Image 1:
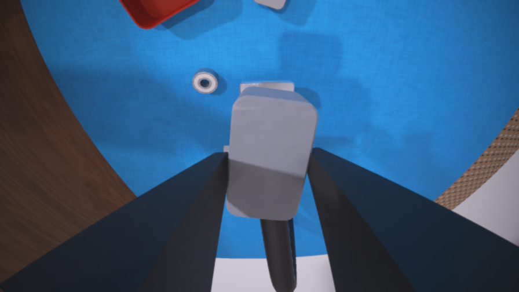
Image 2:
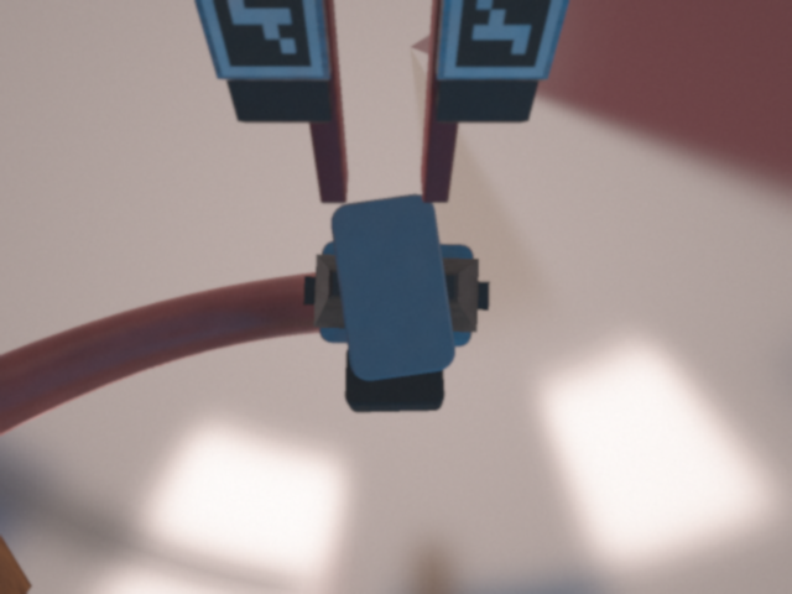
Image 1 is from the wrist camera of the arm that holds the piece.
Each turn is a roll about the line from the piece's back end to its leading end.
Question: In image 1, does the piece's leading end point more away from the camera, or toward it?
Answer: Away

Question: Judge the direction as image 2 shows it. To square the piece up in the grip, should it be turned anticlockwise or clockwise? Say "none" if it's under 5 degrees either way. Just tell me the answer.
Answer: Clockwise

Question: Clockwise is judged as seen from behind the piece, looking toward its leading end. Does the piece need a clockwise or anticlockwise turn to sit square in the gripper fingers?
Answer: Anticlockwise
